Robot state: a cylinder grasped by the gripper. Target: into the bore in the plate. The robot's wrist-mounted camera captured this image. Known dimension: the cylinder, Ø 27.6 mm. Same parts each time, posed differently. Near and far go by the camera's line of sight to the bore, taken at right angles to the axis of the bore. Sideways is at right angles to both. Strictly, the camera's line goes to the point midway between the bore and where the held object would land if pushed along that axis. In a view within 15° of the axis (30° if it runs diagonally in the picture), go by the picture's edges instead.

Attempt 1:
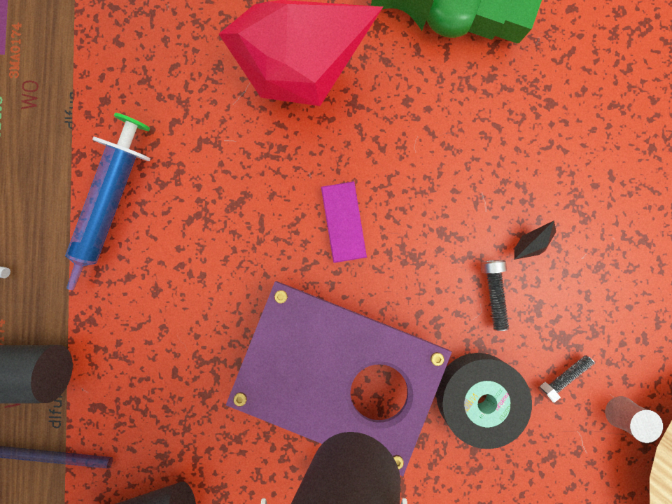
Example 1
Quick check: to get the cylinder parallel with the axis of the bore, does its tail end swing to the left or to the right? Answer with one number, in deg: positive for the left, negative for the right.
-11
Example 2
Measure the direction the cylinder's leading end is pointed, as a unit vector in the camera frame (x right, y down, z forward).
[0.21, 0.02, 0.98]

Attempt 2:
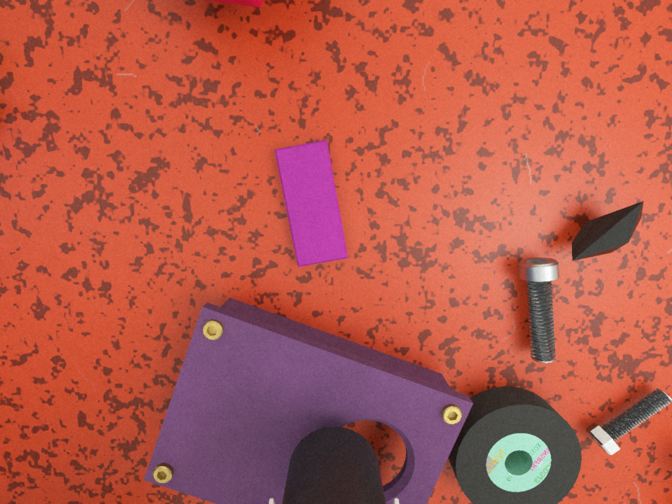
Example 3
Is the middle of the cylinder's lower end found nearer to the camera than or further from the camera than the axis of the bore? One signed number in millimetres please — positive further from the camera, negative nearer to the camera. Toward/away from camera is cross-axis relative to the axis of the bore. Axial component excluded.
-5
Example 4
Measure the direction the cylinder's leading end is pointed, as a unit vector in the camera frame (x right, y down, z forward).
[0.00, -0.06, 1.00]

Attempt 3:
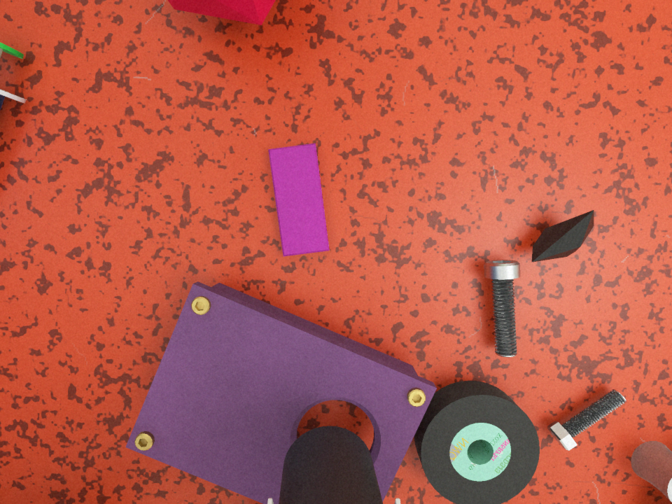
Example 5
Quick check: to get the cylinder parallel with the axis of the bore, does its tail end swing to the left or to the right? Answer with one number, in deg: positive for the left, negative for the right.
3
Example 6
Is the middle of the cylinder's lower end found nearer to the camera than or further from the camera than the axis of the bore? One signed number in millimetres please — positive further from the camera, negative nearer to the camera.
-1
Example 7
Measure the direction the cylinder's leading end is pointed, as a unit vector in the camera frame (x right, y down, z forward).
[-0.06, -0.07, 1.00]

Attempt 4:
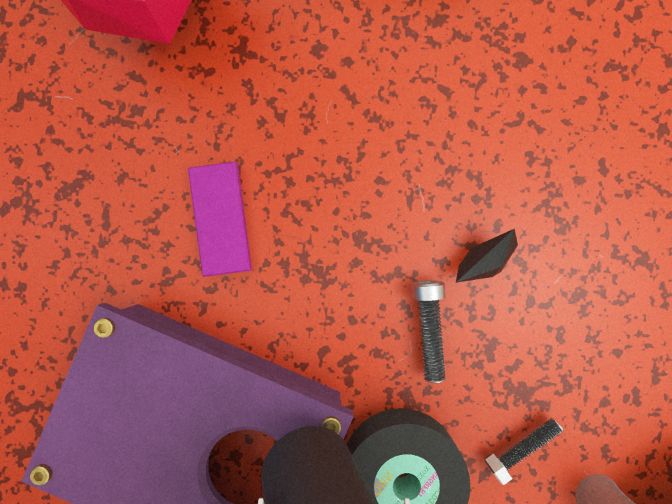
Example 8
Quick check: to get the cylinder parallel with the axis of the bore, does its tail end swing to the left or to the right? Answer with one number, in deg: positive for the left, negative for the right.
16
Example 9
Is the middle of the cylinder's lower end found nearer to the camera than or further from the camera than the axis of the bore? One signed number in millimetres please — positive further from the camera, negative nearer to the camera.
-12
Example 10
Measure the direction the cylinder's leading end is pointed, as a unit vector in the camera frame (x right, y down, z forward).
[-0.26, -0.09, 0.96]

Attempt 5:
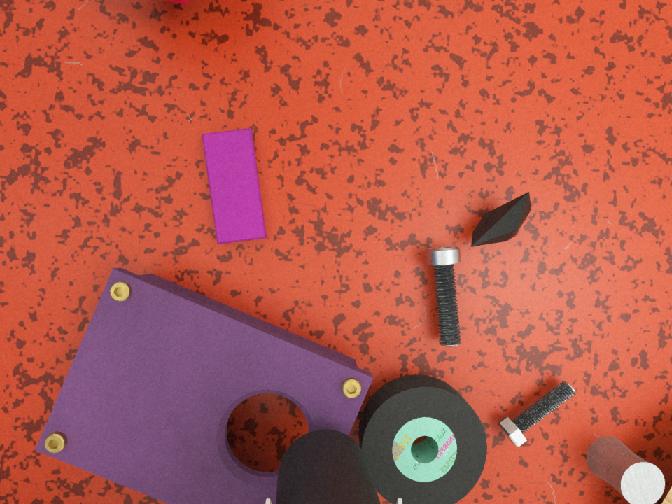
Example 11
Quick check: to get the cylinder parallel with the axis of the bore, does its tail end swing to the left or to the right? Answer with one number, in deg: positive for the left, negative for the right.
4
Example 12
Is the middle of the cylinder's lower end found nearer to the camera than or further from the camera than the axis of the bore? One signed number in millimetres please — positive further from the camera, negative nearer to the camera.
4
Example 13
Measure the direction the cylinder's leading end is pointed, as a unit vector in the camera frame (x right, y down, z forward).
[-0.11, -0.01, 0.99]

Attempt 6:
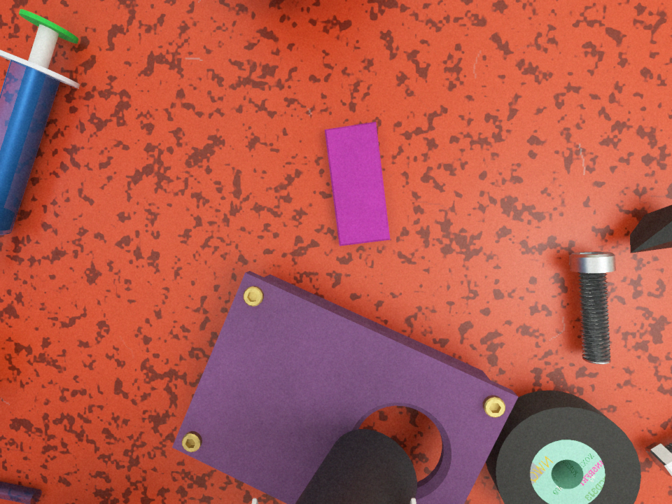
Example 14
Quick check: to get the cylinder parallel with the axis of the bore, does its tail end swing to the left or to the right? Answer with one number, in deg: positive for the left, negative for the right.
-16
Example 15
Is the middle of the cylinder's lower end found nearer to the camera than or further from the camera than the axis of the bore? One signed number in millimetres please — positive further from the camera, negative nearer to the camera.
4
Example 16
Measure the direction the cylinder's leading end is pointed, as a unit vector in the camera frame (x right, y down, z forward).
[0.35, -0.04, 0.93]

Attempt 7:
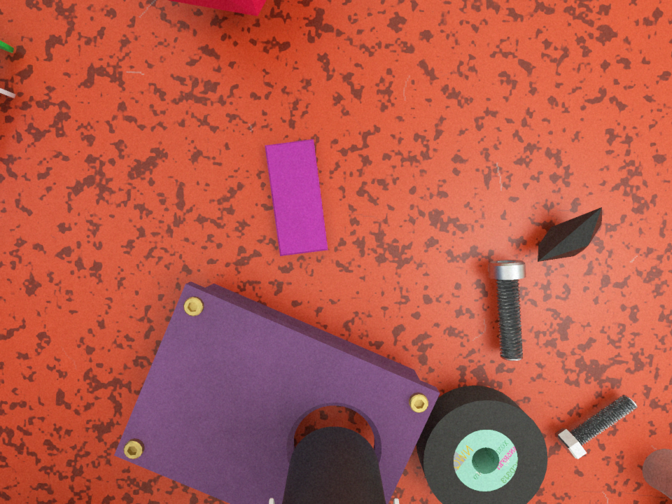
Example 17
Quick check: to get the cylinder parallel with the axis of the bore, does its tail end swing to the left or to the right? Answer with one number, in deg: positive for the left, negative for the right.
0
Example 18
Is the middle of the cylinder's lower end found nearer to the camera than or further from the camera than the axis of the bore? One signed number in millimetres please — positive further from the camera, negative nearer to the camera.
0
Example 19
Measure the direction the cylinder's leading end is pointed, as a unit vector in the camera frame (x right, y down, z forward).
[0.00, -0.06, 1.00]

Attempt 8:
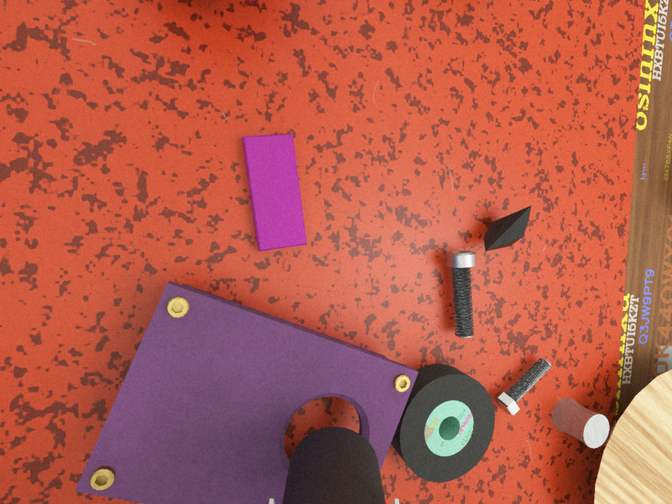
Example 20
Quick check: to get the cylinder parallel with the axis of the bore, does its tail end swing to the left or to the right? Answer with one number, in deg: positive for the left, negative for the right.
-16
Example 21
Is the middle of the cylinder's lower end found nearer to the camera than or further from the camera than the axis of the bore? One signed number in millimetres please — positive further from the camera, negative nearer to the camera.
2
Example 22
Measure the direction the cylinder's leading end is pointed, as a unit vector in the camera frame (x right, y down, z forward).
[0.00, -0.06, 1.00]
